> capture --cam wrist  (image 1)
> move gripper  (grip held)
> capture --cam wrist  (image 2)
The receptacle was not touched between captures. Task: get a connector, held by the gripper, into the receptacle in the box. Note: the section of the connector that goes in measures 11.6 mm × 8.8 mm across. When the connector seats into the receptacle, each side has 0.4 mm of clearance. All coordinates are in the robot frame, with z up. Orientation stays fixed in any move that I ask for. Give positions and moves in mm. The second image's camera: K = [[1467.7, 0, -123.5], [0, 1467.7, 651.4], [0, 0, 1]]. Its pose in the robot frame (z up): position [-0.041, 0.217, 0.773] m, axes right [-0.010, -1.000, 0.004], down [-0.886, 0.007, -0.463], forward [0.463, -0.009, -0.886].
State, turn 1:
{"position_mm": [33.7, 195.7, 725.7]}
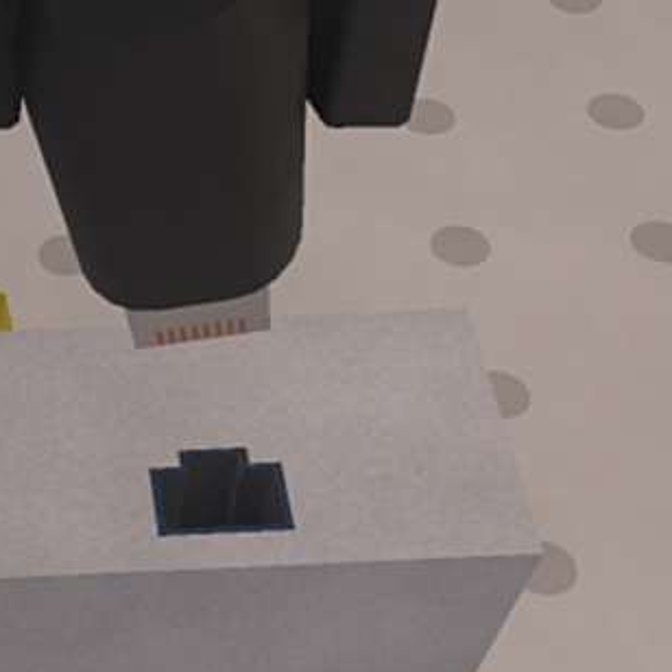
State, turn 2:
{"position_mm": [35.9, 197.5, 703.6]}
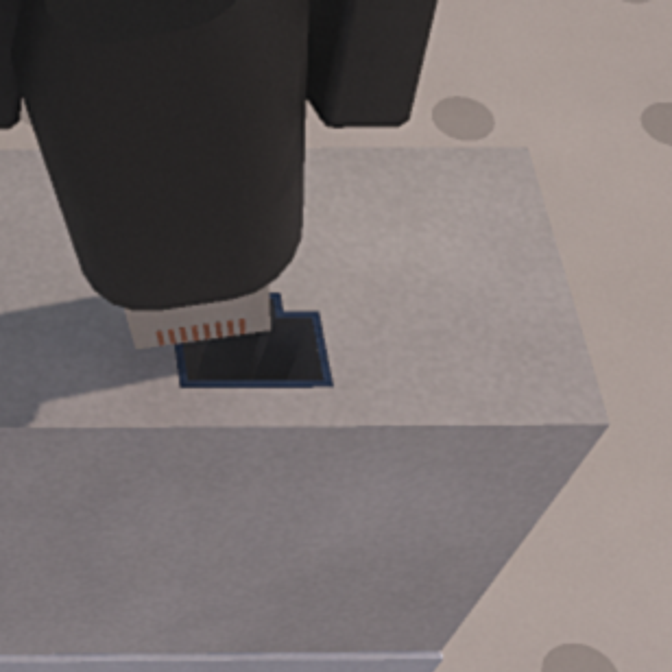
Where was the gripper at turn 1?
[33.7, 195.7, 725.7]
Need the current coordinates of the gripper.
[35.9, 197.5, 703.6]
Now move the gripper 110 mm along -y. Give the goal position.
[35.9, 87.5, 703.6]
